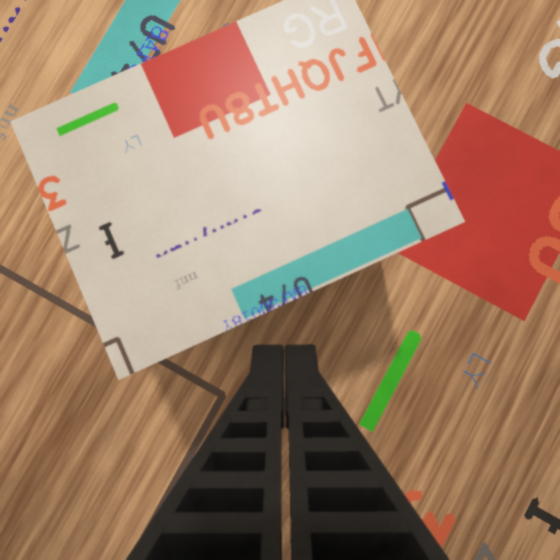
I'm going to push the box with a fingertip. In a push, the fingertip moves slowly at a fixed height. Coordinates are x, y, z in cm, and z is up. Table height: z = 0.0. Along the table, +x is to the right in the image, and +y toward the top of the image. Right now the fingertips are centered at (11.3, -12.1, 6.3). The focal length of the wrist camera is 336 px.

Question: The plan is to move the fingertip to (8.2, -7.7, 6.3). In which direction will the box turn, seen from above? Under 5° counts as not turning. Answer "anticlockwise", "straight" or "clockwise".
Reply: clockwise

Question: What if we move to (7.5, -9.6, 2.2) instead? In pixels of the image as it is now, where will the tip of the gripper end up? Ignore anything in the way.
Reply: (193, 276)

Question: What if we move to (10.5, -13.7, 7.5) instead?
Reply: (253, 424)

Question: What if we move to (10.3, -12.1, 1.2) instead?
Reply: (261, 334)
